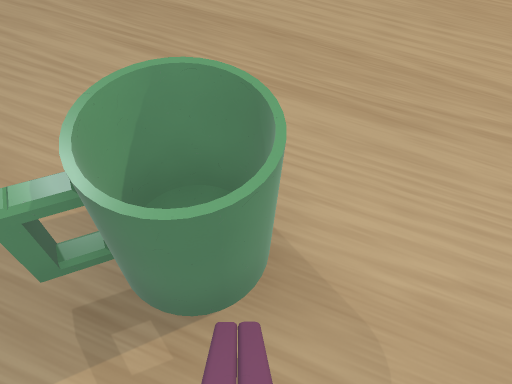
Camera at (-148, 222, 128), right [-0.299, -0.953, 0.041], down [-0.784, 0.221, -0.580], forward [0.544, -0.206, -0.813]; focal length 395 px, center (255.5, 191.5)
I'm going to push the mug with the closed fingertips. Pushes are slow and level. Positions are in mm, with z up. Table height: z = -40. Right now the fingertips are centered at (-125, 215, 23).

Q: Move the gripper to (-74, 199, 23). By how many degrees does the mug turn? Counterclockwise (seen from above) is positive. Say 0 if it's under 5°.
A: 24

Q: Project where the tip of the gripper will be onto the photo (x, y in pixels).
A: (242, 185)

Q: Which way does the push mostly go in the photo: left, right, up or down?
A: up

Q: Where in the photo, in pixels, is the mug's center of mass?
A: (174, 208)

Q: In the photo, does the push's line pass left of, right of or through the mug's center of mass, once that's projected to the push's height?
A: Right of it
